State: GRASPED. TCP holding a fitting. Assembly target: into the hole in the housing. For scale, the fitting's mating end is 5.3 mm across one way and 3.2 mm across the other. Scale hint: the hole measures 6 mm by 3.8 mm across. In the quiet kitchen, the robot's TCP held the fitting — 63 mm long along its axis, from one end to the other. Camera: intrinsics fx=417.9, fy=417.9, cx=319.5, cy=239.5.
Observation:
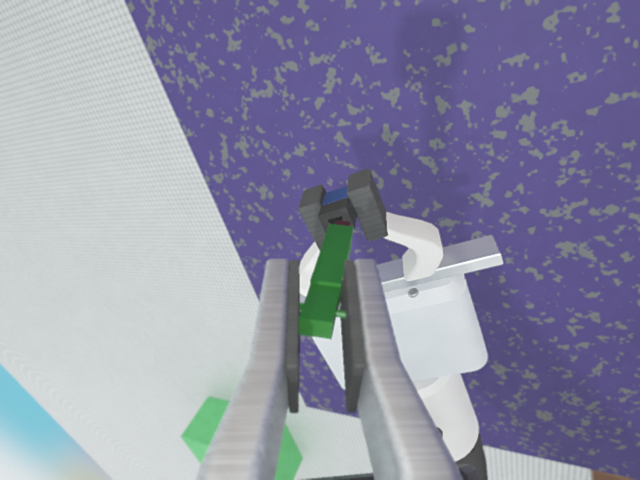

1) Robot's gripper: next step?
Tilt the fitting's back end 3° farther from the camera, pivoting on its tip. Twist it 25° counterclockwise, as seen from its back end. Shift the fitting 3 mm left and 3 mm farther from the camera. Then push it straight in.
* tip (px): (343, 224)
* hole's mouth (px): (336, 222)
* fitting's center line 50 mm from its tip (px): (323, 299)
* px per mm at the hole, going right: 2.6
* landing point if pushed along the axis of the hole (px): (344, 217)
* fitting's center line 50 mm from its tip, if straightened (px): (324, 306)
